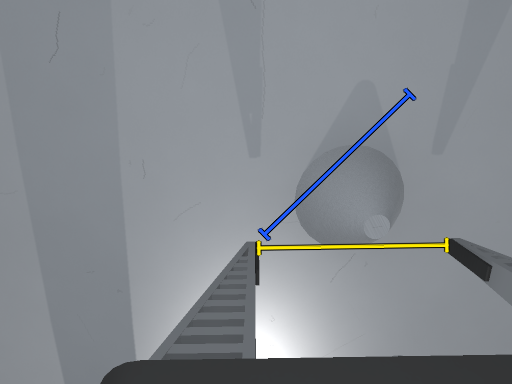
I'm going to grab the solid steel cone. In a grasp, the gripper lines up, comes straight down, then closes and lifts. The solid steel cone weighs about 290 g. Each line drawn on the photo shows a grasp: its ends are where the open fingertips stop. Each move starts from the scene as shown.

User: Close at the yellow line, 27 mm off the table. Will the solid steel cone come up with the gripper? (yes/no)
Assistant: no

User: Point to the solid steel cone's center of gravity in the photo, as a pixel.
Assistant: (356, 206)

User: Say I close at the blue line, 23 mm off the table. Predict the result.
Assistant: The fingers miss it, and close on air.
